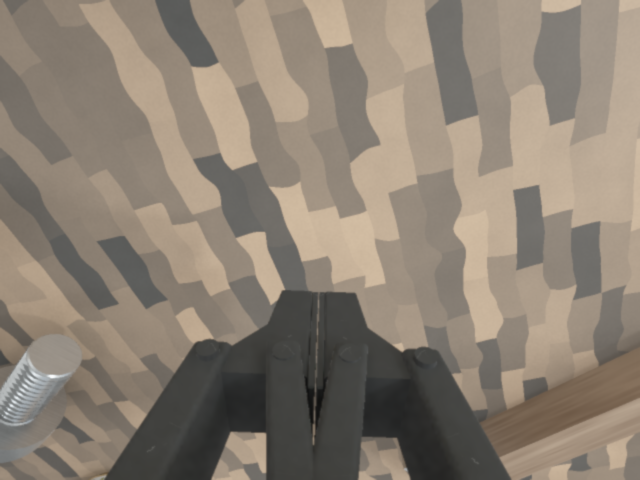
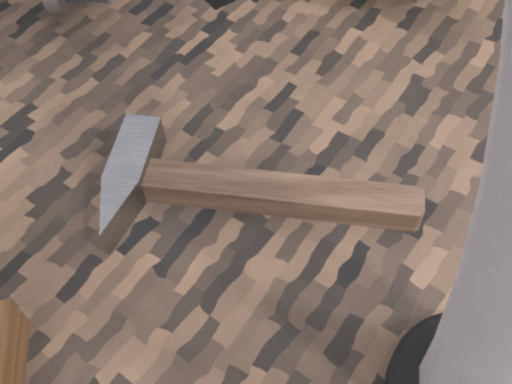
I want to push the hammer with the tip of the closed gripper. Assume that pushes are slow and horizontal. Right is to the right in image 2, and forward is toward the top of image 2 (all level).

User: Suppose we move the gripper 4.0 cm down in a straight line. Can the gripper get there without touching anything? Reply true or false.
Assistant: true
